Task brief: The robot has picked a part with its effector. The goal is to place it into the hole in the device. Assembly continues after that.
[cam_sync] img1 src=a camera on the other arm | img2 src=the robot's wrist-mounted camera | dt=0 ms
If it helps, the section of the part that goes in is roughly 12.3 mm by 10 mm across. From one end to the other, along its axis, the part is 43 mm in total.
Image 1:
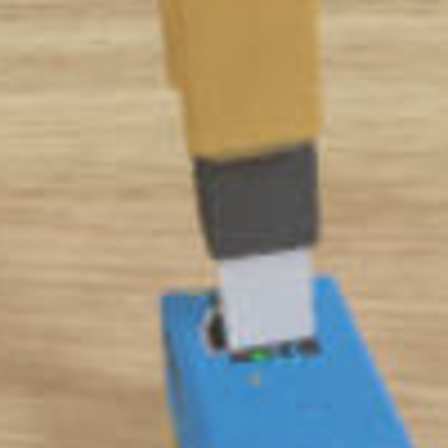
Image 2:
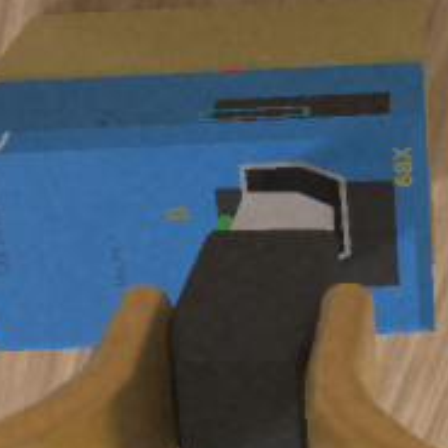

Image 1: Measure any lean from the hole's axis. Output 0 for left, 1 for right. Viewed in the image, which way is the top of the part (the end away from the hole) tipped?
0
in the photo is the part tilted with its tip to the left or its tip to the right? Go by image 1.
right
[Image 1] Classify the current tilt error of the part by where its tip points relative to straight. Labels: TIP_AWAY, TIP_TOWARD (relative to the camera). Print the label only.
TIP_AWAY
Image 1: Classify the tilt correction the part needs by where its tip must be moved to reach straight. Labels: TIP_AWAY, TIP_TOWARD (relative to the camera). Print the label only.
TIP_TOWARD
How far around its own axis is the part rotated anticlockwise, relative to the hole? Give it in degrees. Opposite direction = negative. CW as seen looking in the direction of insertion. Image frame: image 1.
-1
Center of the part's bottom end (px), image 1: [266, 324]
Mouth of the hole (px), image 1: [248, 328]
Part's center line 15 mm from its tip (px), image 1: [258, 234]
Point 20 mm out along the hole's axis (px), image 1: [245, 203]
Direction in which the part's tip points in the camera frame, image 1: [0.09, 0.71, 0.70]
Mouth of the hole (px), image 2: [296, 218]
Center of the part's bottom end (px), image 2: [292, 242]
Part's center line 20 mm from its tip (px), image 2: [270, 313]
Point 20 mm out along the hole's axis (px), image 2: [284, 299]
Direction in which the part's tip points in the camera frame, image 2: [0.03, -0.41, 0.91]
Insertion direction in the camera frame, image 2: [-0.01, -0.47, 0.88]
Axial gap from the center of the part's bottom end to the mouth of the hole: 0.7 mm
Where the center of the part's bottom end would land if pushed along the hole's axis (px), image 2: [292, 239]
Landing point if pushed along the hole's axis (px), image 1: [266, 329]
